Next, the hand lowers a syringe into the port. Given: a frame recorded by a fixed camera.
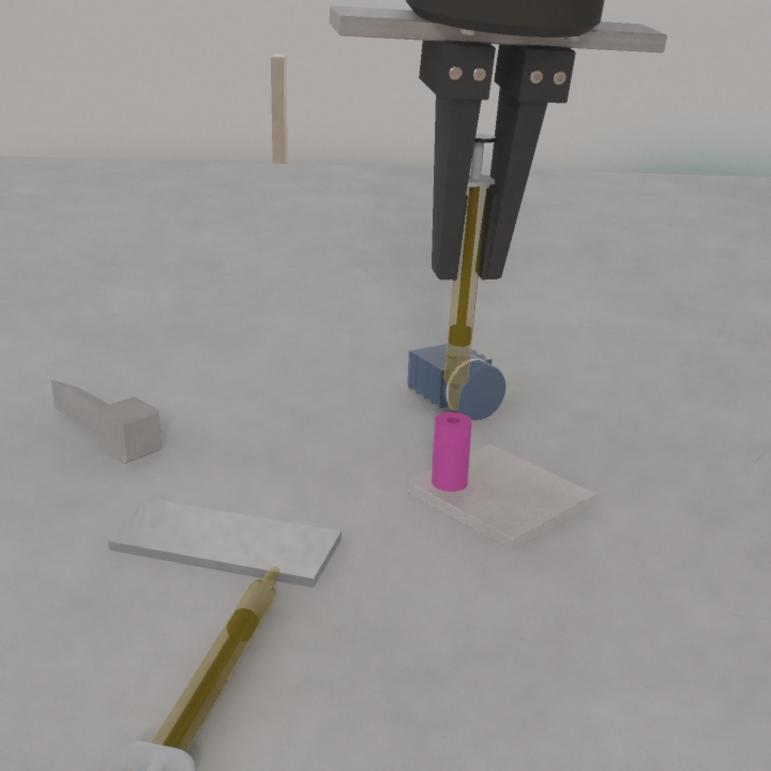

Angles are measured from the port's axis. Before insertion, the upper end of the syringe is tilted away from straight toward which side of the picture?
Right
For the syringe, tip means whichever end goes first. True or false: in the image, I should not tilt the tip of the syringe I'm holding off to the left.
True
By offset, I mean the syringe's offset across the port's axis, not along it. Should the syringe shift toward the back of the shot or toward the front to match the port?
Toward the front
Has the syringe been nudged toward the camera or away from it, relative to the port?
Away from it
